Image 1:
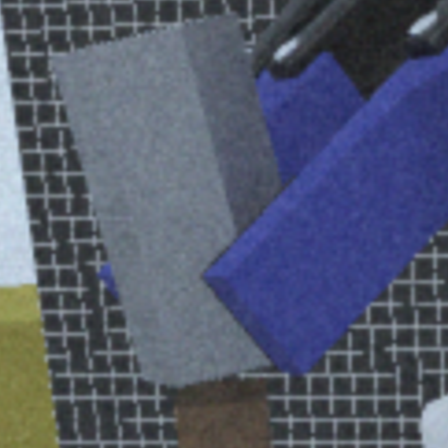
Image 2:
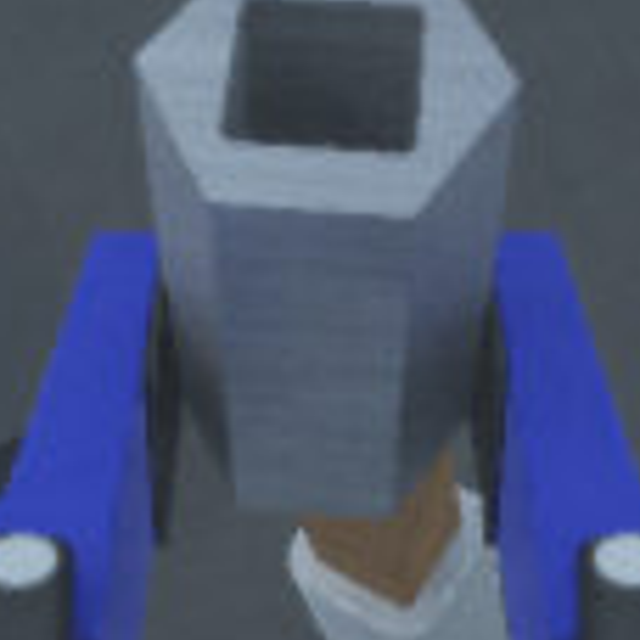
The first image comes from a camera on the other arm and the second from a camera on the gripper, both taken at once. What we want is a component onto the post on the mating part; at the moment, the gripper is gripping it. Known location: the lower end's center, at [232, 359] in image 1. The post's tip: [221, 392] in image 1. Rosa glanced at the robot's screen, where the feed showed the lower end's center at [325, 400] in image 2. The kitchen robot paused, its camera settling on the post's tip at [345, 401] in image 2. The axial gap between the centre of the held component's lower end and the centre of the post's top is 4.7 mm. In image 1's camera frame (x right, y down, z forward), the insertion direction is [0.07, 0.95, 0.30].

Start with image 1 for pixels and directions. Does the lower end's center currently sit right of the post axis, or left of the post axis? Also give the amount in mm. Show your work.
Lower end at [232, 359], post at [221, 392]
Gap along the axis ≈ 4.7 mm
Pushed straight on, it lands at [235, 391]
Its miss has a component of 14.8 px right
Scale that way ≈ 7.01 px/mm
Offset = 14.8 / 7.01 = 2.1 mm
Answer: right, 2.1 mm
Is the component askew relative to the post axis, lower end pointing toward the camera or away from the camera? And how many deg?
toward, 3°
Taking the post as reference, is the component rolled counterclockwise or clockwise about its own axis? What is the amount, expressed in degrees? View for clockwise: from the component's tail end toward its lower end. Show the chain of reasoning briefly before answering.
Across its lower end, its midline runs from [160, 385] to [301, 335]
Matched to the post, that would run from [155, 379] to [310, 340]
So it's rolled about 28° counterclockwise
Answer: counterclockwise, 28°
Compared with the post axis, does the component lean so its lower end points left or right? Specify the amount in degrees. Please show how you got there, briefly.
Lower end at [232, 359]
30 mm back along its center line: [175, 152]
If it were straight, that would be at [210, 148]
The difference has a component of 34.7 px left
At about 7.29 px/mm, that's 34.7 / 7.29 = 4.8 mm
Its tail end leans asin(4.8 / 30) = 9° that way, so its lower end points right
Answer: right, 9°
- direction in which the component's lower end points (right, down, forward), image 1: [0.23, 0.94, 0.26]
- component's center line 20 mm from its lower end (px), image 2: [325, 280]
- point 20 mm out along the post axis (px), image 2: [317, 310]
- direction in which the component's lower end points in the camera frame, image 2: [0.00, 0.69, 0.73]
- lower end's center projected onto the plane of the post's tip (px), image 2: [331, 419]
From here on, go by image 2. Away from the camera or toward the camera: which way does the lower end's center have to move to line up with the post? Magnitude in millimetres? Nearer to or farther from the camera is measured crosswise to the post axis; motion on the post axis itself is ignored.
away, 1.3 mm
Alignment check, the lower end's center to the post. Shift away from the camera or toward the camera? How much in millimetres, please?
away, 1.3 mm
